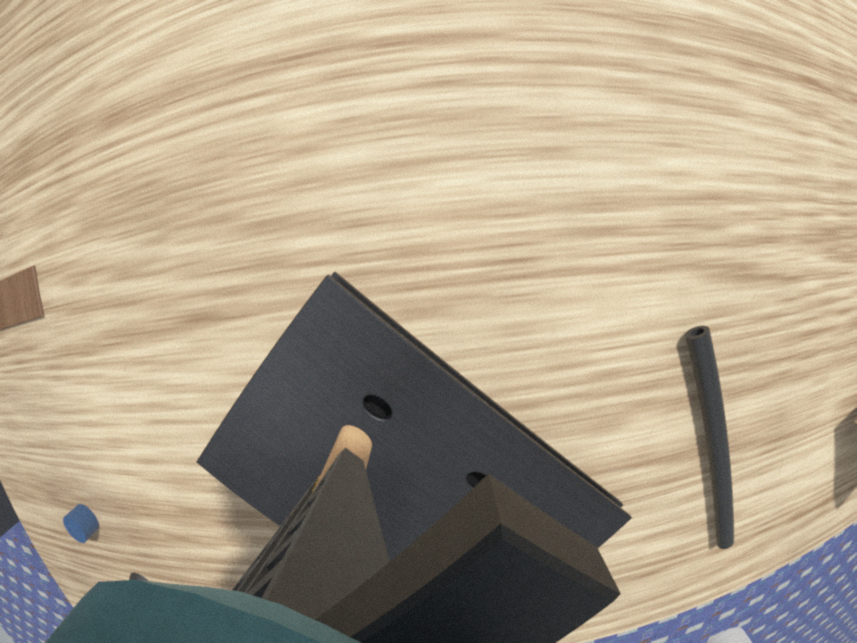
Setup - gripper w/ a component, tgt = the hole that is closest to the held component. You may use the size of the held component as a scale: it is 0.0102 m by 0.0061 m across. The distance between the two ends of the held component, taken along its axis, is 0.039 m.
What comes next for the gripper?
Shift the component 3 mm right and 2 mm to the near side. Then slide it straight in.
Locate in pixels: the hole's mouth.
[377, 407]
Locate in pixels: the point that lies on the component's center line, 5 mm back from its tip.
[353, 446]
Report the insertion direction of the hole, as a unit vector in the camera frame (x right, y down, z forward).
[0.00, -0.21, 0.98]
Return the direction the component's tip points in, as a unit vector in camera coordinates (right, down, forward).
[0.00, -0.19, 0.98]
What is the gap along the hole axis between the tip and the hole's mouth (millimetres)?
21 mm
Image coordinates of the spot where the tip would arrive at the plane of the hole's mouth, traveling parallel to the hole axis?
[366, 409]
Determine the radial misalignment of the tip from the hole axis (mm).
4 mm
